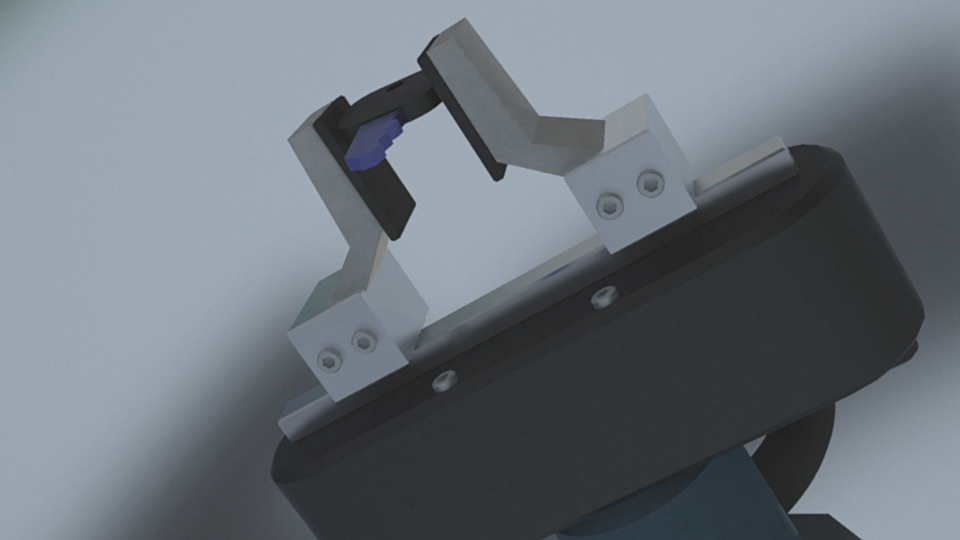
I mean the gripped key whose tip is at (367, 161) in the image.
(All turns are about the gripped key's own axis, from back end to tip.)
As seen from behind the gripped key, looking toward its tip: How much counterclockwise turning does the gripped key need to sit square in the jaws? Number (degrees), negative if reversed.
-8
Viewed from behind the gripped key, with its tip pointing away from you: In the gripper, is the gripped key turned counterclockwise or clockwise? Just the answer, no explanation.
counterclockwise
